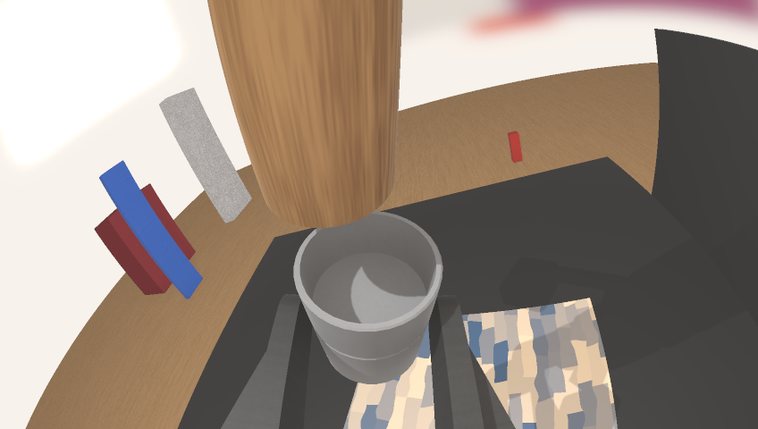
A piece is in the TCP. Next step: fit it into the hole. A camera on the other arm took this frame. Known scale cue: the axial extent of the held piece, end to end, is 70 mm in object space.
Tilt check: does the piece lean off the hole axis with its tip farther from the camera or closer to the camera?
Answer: farther
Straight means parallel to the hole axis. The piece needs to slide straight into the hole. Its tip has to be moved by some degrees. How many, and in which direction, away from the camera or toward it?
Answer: 5 degrees, toward the camera.
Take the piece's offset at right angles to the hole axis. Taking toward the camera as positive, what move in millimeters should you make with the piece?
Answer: 11 mm
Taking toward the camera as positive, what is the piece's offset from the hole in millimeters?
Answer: -11 mm
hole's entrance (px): (367, 261)
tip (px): (327, 175)
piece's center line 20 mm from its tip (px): (314, 79)
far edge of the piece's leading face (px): (326, 139)
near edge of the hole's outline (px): (377, 322)
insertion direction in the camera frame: [0.00, 0.72, 0.69]
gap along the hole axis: 14 mm
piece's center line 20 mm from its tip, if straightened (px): (315, 75)
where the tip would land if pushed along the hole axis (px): (334, 224)
